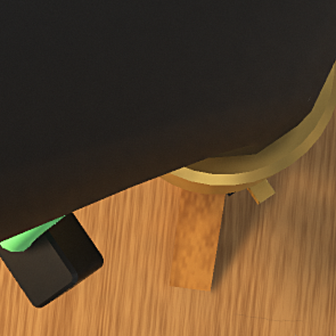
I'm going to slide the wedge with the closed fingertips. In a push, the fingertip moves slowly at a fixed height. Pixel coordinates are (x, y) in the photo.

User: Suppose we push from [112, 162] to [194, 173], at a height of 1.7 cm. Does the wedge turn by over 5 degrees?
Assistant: Yes.

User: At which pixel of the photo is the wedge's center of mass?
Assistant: [200, 206]
